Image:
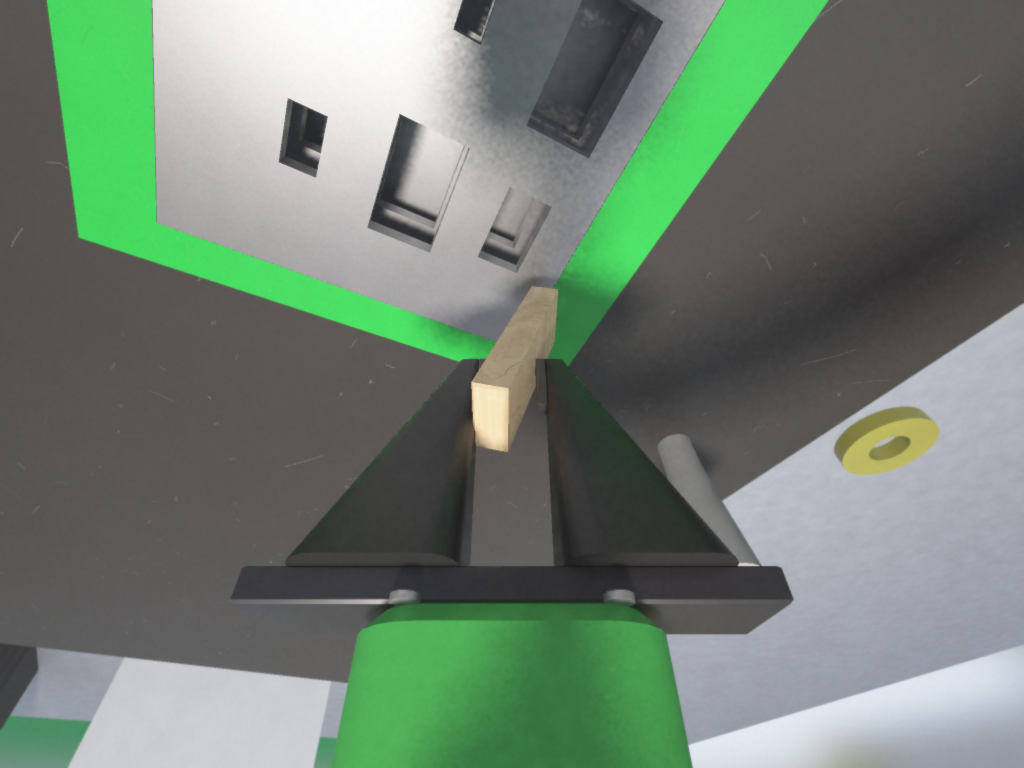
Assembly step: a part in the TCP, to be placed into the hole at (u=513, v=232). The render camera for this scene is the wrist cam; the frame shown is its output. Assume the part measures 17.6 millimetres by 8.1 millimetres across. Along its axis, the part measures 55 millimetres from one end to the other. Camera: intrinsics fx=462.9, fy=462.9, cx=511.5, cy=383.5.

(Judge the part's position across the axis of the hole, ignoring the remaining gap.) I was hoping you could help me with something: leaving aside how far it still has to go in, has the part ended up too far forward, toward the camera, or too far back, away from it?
back
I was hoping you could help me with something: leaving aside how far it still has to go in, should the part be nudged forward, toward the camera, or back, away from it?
forward
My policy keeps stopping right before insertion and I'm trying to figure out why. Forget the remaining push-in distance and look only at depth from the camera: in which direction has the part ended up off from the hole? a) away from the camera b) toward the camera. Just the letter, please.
a
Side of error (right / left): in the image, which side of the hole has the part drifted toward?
Right
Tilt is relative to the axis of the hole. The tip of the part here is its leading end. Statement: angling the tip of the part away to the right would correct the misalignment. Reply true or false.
false
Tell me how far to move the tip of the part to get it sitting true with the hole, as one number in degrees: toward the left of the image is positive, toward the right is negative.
17°
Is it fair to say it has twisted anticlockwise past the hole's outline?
Yes
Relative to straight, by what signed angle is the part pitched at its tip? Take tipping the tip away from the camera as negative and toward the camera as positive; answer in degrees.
-11°
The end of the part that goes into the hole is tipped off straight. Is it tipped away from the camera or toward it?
away
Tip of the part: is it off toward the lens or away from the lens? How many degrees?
Away from the lens, 11°
